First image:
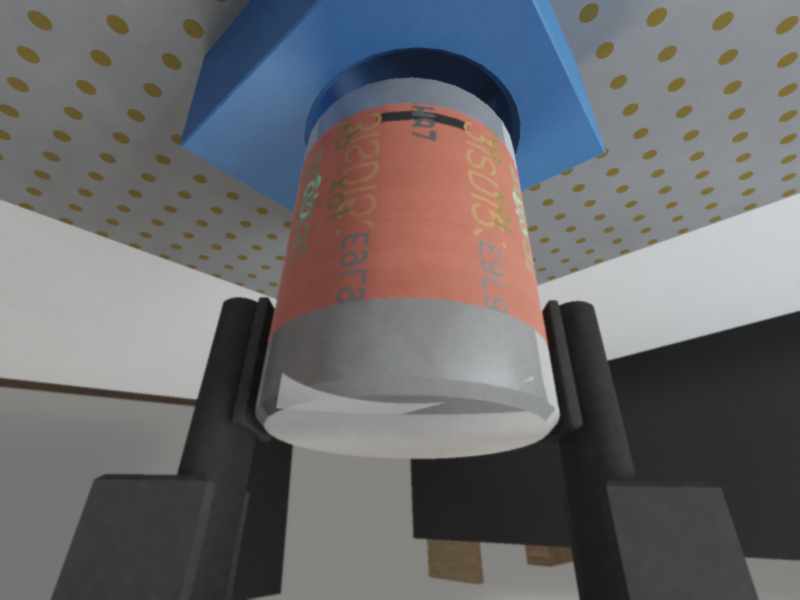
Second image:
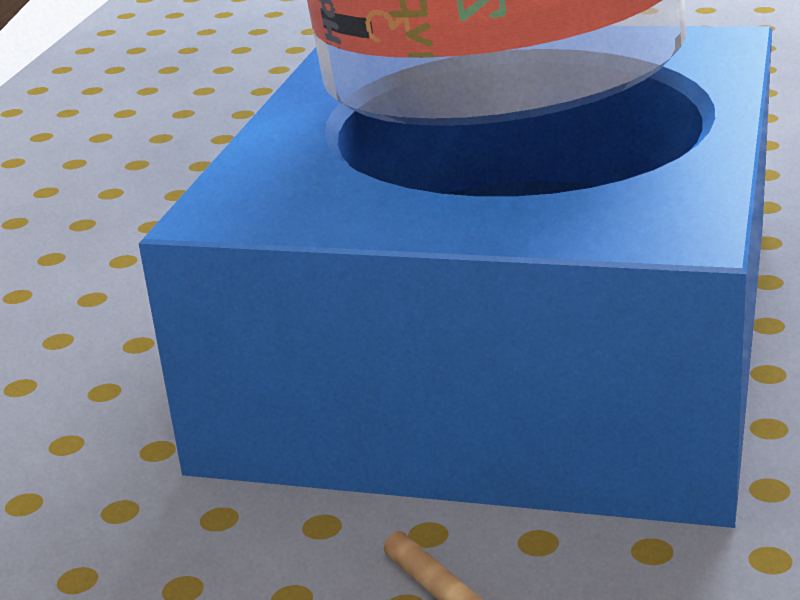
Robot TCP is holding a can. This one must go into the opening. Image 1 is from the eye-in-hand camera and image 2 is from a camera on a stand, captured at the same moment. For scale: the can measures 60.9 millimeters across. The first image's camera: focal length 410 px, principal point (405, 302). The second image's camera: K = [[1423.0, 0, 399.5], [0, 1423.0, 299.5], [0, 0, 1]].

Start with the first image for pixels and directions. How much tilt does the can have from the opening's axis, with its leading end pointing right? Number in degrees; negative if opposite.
2
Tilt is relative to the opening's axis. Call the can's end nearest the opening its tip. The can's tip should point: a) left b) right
a
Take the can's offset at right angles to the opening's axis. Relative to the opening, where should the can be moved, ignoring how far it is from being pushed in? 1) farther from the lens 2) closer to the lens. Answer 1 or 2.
1
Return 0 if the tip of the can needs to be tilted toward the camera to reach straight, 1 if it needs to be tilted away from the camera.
0
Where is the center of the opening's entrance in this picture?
(412, 152)
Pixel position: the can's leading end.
(409, 172)
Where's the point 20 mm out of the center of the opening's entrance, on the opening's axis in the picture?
(415, 202)
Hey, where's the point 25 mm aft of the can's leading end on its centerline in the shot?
(408, 237)
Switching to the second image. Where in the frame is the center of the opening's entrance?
(517, 114)
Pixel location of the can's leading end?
(503, 61)
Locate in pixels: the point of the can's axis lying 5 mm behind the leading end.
(499, 32)
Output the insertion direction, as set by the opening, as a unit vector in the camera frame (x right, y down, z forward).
[0.08, 0.87, 0.48]
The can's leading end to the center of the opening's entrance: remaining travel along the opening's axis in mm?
9.5 mm
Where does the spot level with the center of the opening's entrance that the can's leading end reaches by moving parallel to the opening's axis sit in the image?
(506, 114)
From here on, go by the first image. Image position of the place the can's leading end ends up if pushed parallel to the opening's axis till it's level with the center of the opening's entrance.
(408, 148)
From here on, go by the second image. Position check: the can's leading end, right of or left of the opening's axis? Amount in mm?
1.9 mm left
